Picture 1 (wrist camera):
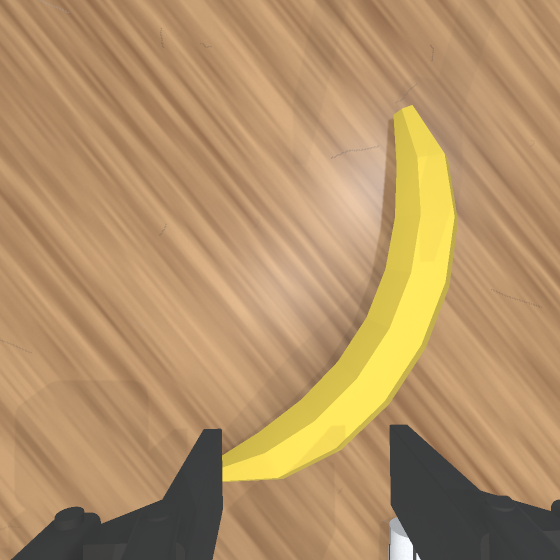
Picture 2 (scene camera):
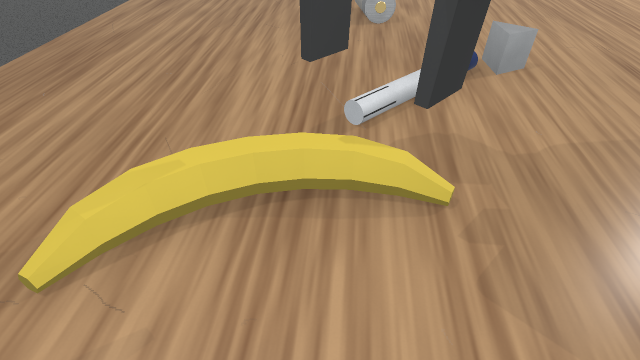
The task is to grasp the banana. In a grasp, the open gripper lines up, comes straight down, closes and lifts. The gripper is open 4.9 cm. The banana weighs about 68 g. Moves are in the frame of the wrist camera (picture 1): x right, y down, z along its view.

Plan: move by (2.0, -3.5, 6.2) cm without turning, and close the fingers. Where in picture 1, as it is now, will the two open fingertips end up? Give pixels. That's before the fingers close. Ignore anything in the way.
(287, 325) and (398, 323)

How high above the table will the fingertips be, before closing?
0.2 cm

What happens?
A finger hits the banana on the way in.

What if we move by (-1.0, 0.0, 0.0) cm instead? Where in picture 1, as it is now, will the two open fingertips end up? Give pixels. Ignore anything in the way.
(186, 469) and (355, 465)

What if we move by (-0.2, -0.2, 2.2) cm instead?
(226, 434) and (368, 431)

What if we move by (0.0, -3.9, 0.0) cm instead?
(222, 336) and (390, 333)

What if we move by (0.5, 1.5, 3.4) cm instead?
(249, 467) and (380, 464)

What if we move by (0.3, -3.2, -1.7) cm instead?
(225, 372) and (419, 368)

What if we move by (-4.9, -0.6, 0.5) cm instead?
(61, 441) and (223, 437)
